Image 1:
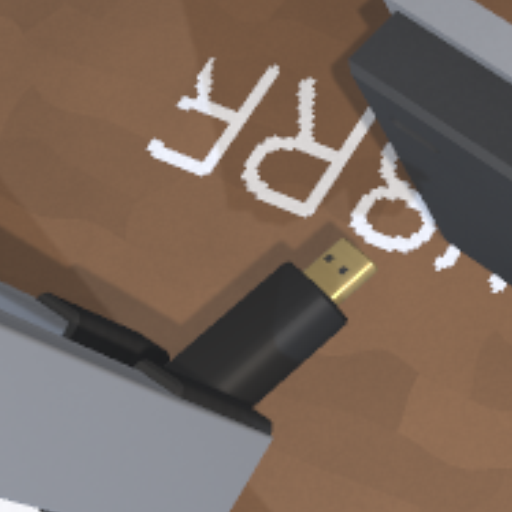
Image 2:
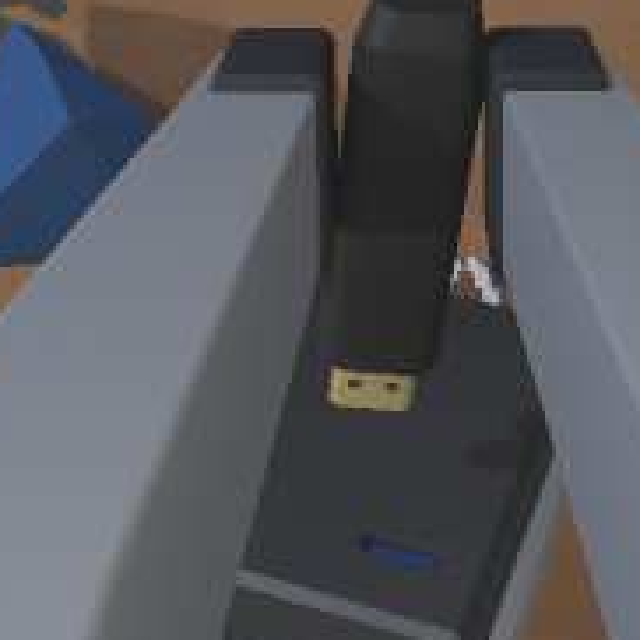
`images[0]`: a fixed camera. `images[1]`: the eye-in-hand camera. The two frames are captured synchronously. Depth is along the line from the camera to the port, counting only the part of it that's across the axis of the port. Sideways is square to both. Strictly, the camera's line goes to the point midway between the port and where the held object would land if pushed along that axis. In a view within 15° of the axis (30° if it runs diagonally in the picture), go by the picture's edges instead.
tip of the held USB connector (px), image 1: (361, 252)
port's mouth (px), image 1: (414, 135)
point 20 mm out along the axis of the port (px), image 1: (306, 248)
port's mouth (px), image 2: (400, 550)
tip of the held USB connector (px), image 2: (369, 400)
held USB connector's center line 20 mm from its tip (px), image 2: (392, 246)
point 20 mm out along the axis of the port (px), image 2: (400, 401)
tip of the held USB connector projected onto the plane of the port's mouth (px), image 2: (371, 516)
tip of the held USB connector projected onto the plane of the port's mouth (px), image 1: (445, 163)
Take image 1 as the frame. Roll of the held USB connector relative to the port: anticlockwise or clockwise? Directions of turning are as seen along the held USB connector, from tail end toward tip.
anticlockwise
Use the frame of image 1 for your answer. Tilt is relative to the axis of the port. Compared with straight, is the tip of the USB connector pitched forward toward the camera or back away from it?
The tip is pitched forward toward the camera.
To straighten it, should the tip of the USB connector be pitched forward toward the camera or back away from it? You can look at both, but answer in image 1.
The tip should be pitched back away from the camera.
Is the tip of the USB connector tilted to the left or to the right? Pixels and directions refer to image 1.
The tip is tilted to the right.
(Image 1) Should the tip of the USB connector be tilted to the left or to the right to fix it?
The tip should be tilted to the left.
